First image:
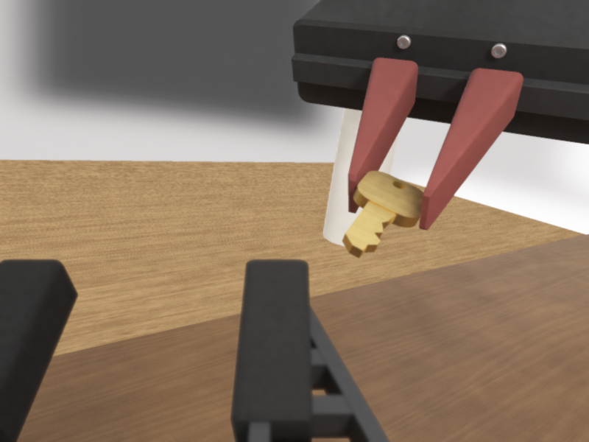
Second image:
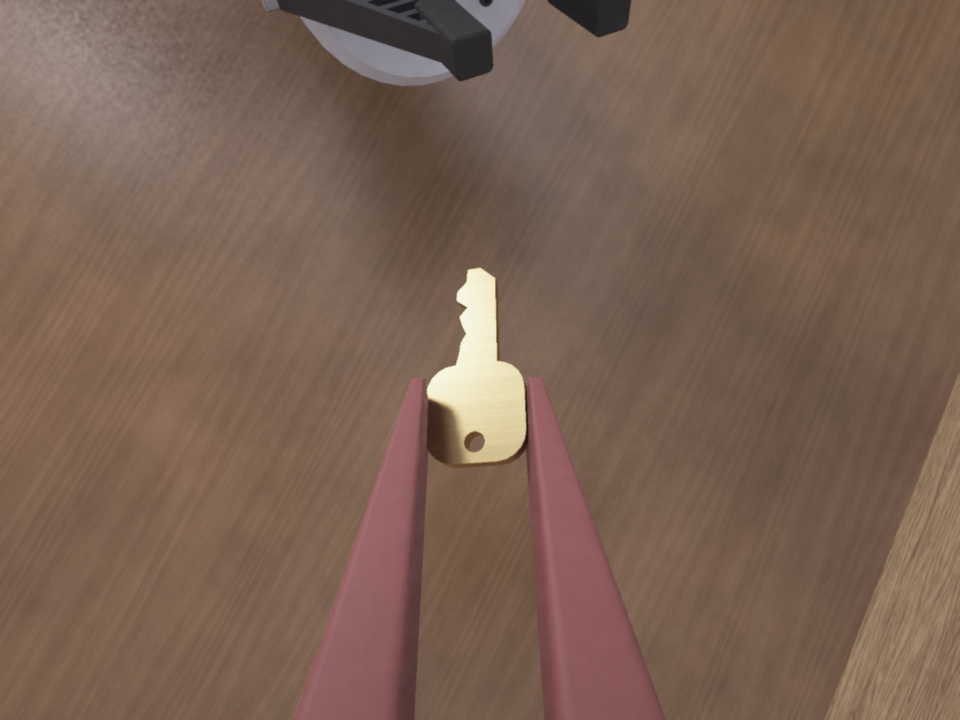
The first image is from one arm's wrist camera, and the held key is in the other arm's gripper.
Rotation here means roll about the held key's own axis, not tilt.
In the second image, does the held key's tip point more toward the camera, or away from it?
away
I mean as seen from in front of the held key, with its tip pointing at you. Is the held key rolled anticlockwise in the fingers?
no
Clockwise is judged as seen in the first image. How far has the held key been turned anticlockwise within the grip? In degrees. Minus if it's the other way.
-15
